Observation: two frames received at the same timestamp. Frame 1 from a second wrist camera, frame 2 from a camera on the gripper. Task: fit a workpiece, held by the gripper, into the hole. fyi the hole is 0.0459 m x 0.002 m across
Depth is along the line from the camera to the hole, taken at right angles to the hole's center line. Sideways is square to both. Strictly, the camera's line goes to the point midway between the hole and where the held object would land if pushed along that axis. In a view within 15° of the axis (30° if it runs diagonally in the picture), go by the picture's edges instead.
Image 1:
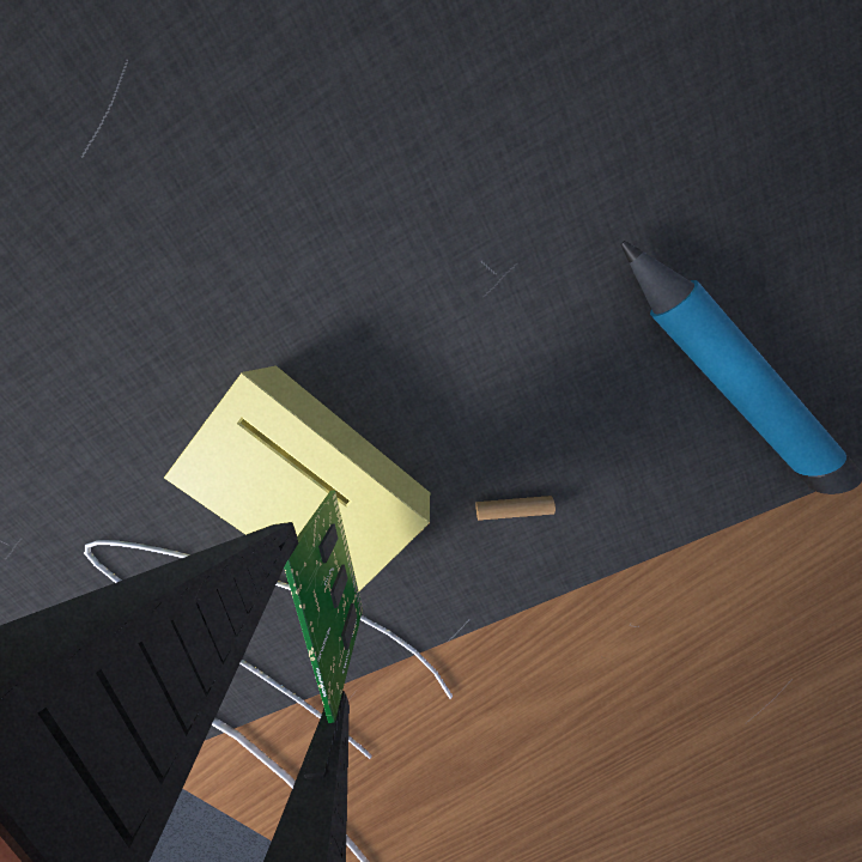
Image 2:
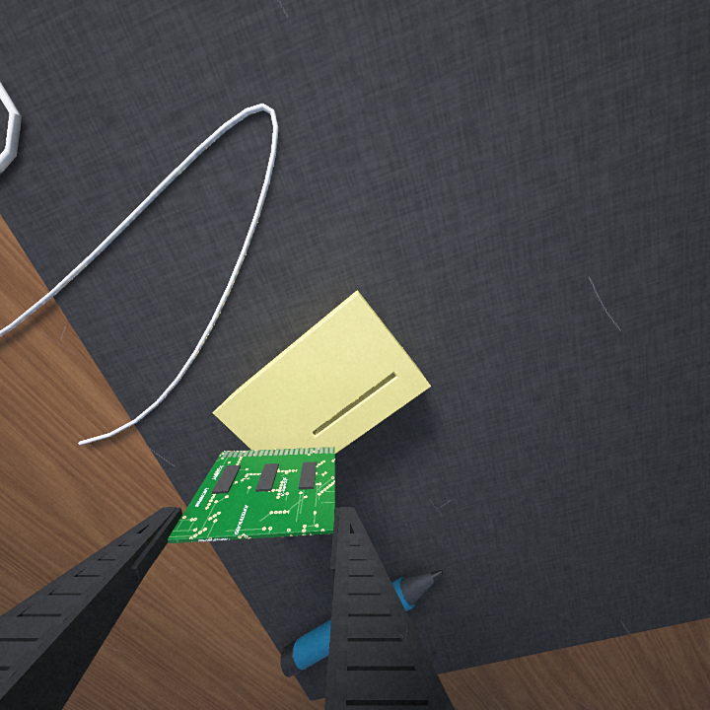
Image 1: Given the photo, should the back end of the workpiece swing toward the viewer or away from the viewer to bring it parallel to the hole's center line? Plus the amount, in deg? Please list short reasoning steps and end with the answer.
Leading end at x=347, y=552
30 mm back along its center line: x=320, y=620
If it were straight, that would be at x=318, y=627
The difference has a component of 6.5 px toward the viewer
At about 3.25 px/mm, that's 6.5 / 3.25 = 2.0 mm
Its back end leans asin(2.0 / 30) = 4° that way, so its leading end points away from the viewer
Final answer: 4 deg away
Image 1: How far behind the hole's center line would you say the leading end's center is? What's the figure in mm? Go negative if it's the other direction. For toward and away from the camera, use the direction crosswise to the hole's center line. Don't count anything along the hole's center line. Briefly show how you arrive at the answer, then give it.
Image 1: leading end at x=347, y=552, hole at x=296, y=463
Image 2: leading end at x=279, y=450, hole at x=352, y=406
Let g be the gap along the axis, d the offset away from image 1's camera, and s the offset to the right in image 1
s ≈ 30.8 mm
In image 1 it looks 9.9 mm out along the axis: 0.51 g + 0.83 d - 0.21 s = 9.9
In image 2 it looks 18.3 mm out along the axis: 0.45 g - 0.59 d + 0.67 s = 18.3
Solving: g = 11.4 mm, d = 12.7 mm
Final answer: +12.7
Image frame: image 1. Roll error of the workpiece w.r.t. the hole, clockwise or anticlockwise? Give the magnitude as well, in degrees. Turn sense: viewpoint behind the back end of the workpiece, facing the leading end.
39 deg clockwise
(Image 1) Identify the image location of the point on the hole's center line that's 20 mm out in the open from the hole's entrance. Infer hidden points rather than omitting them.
x=269, y=489
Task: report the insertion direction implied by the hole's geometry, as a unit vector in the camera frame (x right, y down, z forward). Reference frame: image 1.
[0.00, -0.28, 0.96]
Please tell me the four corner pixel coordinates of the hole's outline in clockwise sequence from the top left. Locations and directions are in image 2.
x=311, y=433, x=393, y=373, x=396, y=376, x=314, y=436
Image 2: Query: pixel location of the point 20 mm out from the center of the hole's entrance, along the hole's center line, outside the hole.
x=352, y=431
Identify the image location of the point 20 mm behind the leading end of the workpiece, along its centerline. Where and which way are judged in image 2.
x=267, y=488
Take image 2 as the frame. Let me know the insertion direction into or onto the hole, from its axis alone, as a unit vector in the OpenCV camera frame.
[0.00, -0.28, 0.96]
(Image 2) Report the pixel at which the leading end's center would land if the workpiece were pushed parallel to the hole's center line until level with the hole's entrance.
x=286, y=434
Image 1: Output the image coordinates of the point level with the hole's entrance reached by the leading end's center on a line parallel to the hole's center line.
x=354, y=532
